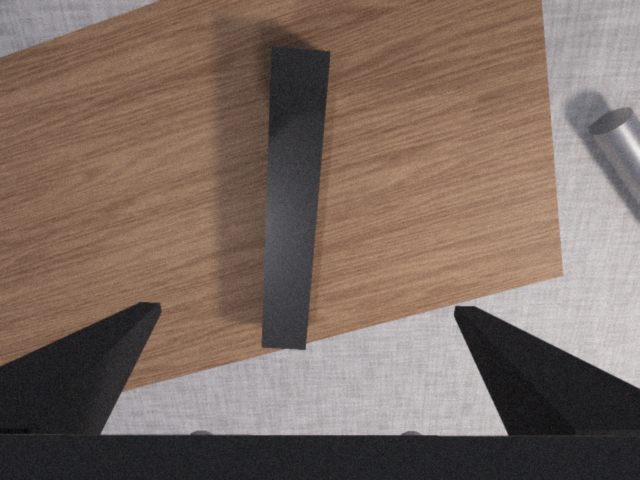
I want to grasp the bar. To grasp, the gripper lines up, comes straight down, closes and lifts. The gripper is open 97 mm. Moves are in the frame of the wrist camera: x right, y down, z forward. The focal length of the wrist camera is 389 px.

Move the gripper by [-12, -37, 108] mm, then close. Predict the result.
It's held firmly, and lifts cleanly.

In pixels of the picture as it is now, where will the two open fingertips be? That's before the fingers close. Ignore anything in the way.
[214, 215] and [374, 218]

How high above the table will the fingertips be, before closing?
17 mm

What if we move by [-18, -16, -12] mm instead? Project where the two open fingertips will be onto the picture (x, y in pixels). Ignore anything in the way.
[84, 261] and [410, 266]

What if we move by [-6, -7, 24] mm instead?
[169, 277] and [417, 281]

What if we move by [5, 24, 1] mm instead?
[176, 379] and [467, 381]
